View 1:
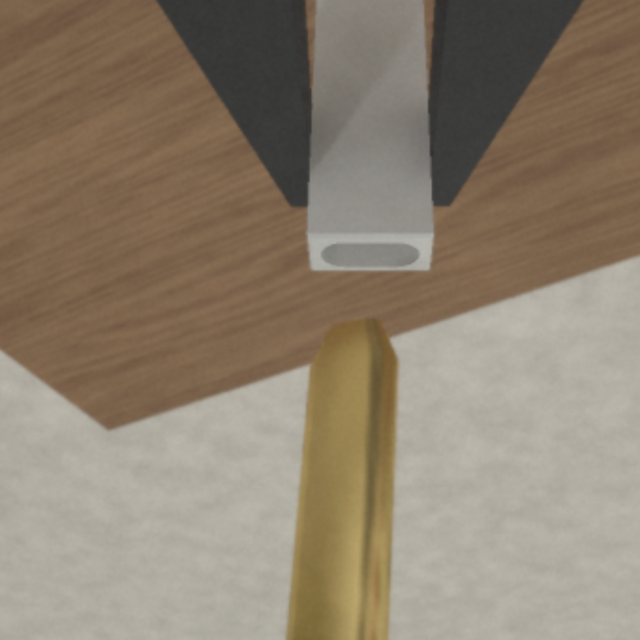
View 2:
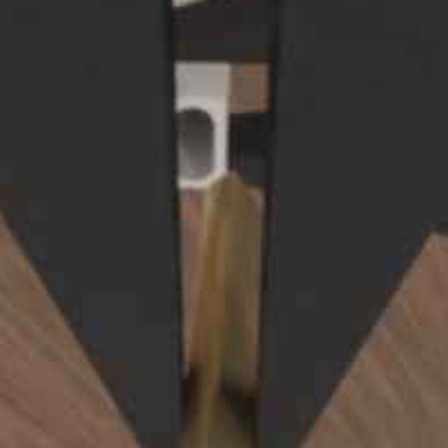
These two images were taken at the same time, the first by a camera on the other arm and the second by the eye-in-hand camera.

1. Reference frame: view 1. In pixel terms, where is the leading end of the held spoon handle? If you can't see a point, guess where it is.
(356, 325)
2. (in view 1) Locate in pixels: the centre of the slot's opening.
(370, 255)
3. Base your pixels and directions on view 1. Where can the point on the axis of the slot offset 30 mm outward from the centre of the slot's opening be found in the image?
(370, 547)
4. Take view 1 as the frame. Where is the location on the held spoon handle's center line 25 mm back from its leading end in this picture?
(338, 606)
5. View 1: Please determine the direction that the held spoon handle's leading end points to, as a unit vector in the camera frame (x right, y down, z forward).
[0.06, -0.86, 0.51]
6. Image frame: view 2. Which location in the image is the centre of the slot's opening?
(193, 145)
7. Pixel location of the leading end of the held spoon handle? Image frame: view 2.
(237, 191)
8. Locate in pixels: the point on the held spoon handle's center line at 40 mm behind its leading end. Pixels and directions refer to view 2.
(219, 437)
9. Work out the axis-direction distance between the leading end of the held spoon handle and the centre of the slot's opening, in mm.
10.8 mm
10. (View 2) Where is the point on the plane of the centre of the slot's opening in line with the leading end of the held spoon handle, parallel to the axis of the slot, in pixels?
(239, 136)
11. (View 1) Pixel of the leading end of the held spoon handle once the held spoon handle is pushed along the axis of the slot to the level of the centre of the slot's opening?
(357, 228)
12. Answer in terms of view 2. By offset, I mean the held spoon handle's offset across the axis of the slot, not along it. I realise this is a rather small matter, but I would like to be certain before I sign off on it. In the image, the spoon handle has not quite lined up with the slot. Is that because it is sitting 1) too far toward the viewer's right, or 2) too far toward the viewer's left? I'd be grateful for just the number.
1
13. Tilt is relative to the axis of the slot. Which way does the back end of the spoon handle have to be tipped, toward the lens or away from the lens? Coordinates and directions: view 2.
Away from the lens
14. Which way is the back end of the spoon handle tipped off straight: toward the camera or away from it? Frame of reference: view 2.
The back end is tipped toward the camera.
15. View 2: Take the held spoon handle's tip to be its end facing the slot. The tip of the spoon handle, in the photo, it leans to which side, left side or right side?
right
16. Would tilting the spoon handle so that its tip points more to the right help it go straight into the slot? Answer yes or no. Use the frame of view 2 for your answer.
no
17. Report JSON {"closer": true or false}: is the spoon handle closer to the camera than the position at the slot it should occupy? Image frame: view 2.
{"closer": true}
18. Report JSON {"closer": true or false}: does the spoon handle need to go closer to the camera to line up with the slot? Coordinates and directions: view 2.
{"closer": false}
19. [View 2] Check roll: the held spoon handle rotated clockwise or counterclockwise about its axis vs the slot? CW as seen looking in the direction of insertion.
counterclockwise
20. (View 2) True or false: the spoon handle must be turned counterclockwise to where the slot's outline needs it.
False
